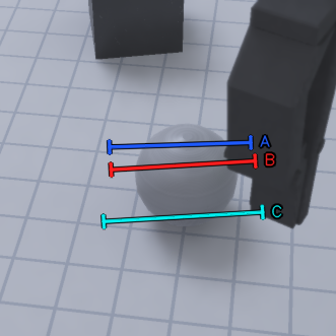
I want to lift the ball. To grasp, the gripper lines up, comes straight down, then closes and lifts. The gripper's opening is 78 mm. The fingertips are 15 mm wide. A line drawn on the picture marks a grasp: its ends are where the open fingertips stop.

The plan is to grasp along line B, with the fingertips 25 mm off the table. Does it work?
Yes
